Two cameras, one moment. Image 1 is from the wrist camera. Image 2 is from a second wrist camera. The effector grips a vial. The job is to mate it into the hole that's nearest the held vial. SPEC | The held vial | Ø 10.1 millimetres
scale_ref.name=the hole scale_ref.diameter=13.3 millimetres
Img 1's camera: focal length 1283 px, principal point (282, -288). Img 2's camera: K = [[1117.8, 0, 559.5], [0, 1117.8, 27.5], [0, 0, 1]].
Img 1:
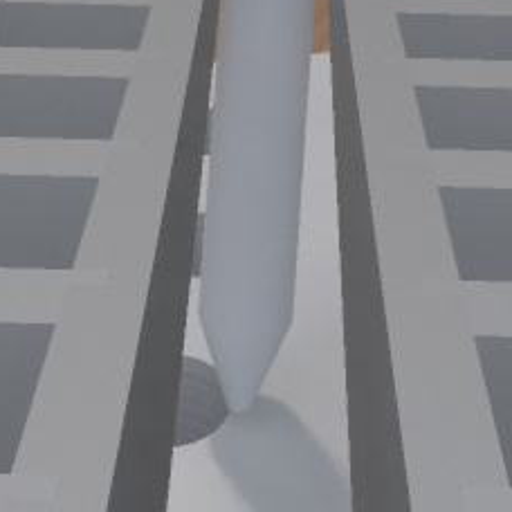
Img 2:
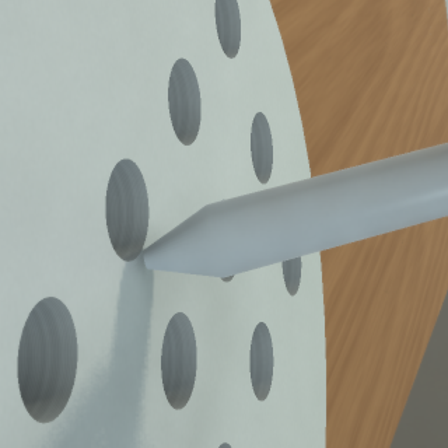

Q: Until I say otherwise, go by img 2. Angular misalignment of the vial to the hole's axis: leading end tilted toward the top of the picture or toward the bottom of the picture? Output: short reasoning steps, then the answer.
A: Leading end at (145, 259)
30 mm back along its center line: (367, 200)
If it were straight, that would be at (368, 240)
The difference has a component of 39.9 px toward the top of the picture
At about 7.43 px/mm, that's 39.9 / 7.43 = 5.4 mm
Its tail end leans asin(5.4 / 30) = 10° that way, so its leading end points toward the bottom of the picture
So: down
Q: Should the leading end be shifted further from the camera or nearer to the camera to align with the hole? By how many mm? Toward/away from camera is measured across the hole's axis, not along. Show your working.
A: Img 2: leading end at (145, 259), hole at (128, 209)
Img 1: leading end at (238, 406), hole at (169, 398)
Let g be the gap along the axis, d the offset away from img 2's camera, and s the offset downward in img 2
s ≈ 6.7 mm
In img 2 it looks 1.9 mm out along the axis: 0.92 g + 0.4 d - 0.01 s = 1.9
In img 1 it looks 7.3 mm across the axis (right is positive): 0.7 d + 0.71 s = 7.3
Solving: g = 0.6 mm, d = 3.6 mm
So: nearer, 3.6 mm
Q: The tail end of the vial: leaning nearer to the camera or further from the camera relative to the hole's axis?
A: further
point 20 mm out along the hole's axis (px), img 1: (170, 231)
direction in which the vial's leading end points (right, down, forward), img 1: [-0.07, 0.99, -0.12]
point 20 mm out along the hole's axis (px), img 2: (279, 196)
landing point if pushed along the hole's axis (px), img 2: (140, 260)
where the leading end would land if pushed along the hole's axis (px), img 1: (238, 411)
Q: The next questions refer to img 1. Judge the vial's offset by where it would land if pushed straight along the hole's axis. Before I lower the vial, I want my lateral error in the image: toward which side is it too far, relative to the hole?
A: The right.
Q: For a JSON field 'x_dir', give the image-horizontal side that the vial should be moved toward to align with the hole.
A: left
